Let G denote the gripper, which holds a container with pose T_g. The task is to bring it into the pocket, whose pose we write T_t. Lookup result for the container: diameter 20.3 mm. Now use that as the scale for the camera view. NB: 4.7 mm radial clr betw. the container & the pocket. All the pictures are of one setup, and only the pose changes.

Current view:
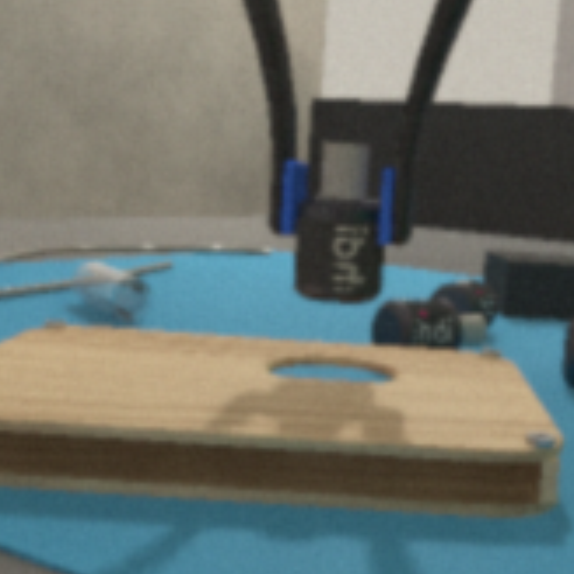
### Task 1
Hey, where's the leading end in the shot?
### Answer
(337, 298)
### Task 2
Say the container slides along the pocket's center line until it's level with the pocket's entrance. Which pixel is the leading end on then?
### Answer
(332, 369)
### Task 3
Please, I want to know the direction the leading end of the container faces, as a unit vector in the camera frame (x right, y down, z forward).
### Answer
[-0.07, 0.99, 0.14]
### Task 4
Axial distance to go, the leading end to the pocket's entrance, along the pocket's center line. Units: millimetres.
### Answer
17 mm

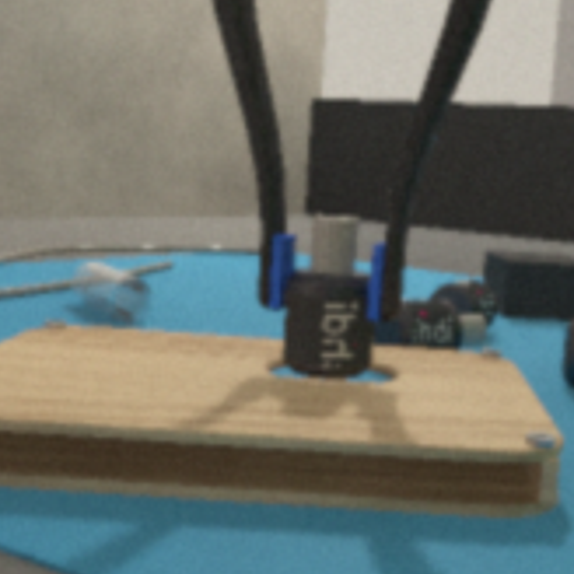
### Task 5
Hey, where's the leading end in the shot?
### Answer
(326, 371)
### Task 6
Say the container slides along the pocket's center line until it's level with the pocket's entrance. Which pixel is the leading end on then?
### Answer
(326, 372)
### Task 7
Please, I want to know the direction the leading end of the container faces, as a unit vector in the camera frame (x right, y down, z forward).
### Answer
[-0.07, 0.99, 0.14]
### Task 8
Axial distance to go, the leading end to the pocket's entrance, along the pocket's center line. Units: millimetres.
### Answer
0 mm

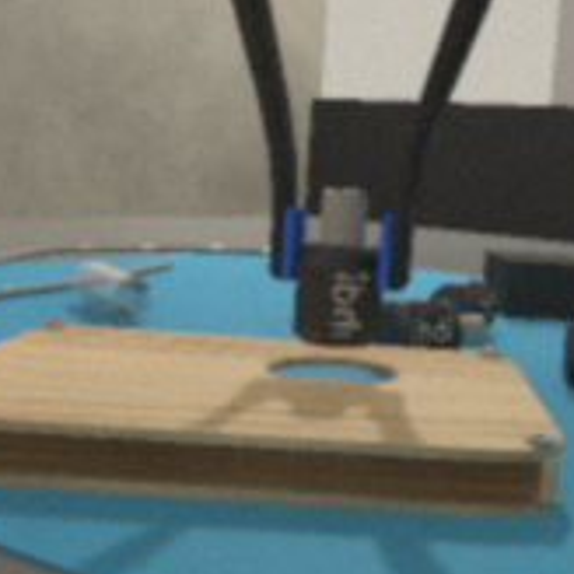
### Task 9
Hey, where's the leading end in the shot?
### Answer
(335, 342)
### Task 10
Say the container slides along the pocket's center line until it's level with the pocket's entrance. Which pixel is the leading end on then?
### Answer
(334, 367)
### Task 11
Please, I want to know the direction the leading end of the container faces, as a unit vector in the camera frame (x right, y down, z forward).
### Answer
[-0.07, 0.99, 0.14]
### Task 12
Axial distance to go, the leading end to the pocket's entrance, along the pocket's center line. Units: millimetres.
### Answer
6 mm

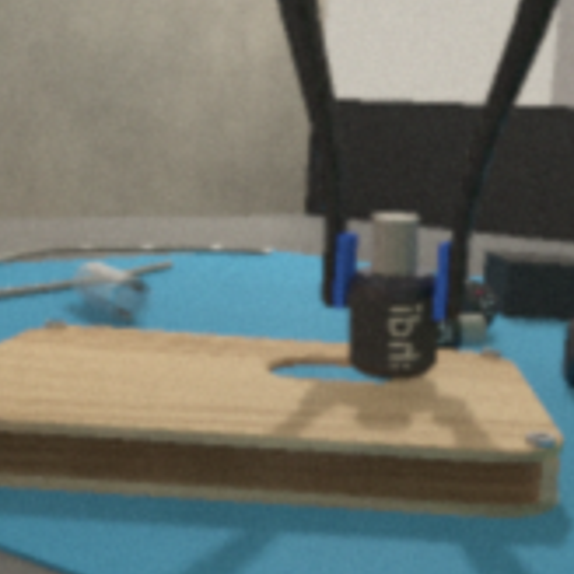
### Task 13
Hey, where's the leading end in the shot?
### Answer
(392, 369)
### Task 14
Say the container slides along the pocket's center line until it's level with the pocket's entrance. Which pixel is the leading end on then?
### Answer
(391, 376)
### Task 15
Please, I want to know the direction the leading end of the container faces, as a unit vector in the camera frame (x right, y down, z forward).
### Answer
[-0.02, 0.97, 0.23]
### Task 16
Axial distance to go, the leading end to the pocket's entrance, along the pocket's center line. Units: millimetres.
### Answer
2 mm

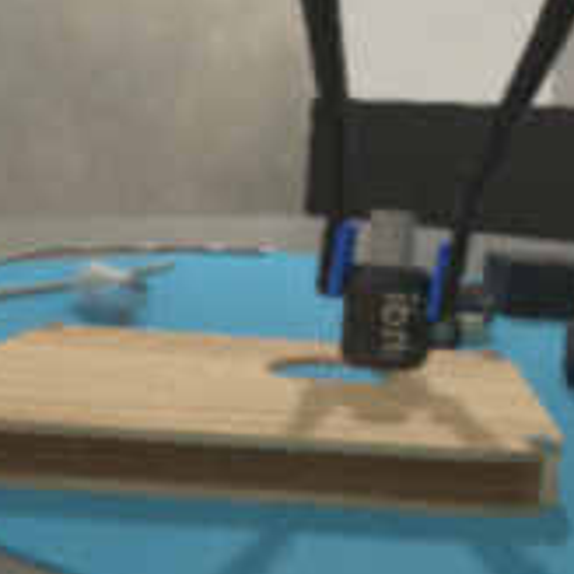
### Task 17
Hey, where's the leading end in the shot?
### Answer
(383, 365)
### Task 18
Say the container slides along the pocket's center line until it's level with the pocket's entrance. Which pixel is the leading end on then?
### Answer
(383, 376)
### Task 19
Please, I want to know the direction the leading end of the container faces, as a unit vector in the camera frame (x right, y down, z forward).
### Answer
[-0.07, 0.99, 0.09]
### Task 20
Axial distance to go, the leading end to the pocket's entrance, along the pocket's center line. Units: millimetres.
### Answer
2 mm

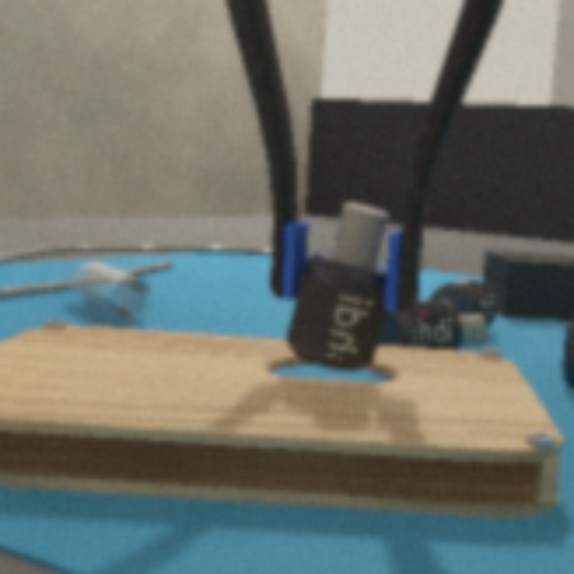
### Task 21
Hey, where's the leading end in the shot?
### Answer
(327, 358)
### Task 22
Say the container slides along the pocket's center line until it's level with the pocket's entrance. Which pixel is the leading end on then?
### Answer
(326, 374)
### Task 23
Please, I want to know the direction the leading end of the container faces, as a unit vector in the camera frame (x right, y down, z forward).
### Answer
[-0.26, 0.95, 0.19]
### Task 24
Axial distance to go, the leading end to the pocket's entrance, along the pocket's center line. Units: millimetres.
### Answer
3 mm

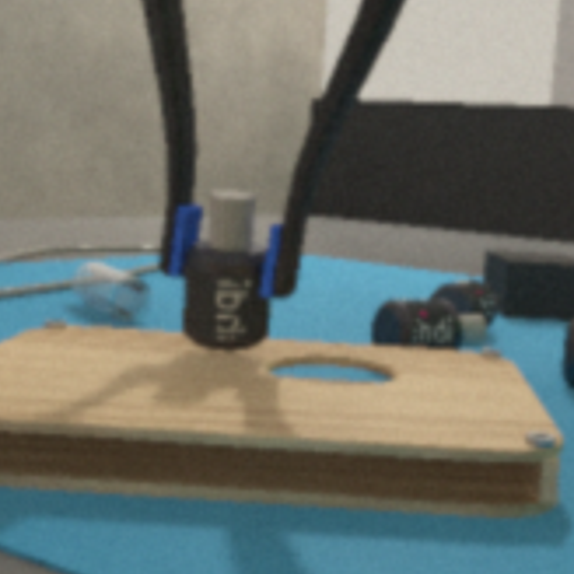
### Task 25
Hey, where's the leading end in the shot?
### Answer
(225, 340)
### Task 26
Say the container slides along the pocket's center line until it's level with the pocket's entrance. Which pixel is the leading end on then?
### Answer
(224, 355)
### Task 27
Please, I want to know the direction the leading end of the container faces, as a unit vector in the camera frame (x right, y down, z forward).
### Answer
[-0.09, 0.96, 0.26]
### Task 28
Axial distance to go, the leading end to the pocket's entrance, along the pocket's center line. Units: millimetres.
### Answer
4 mm

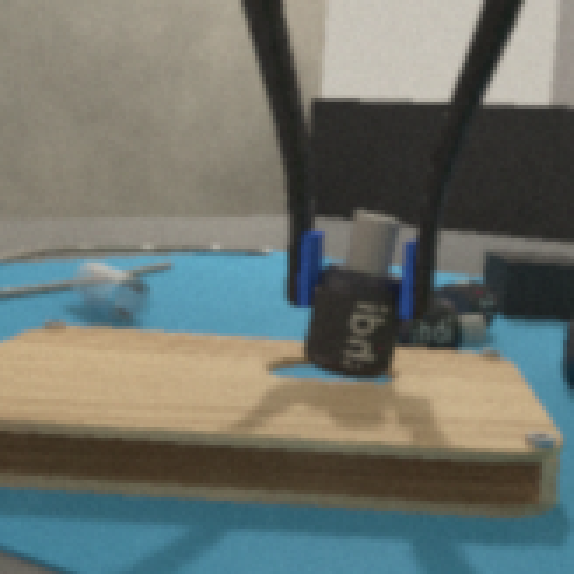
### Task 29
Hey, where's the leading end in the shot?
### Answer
(345, 368)
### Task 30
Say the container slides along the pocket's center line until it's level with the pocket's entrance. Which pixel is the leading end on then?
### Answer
(344, 375)
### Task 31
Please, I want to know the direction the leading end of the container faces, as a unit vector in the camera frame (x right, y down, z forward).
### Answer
[-0.22, 0.96, 0.16]
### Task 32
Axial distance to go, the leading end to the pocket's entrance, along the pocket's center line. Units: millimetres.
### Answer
2 mm
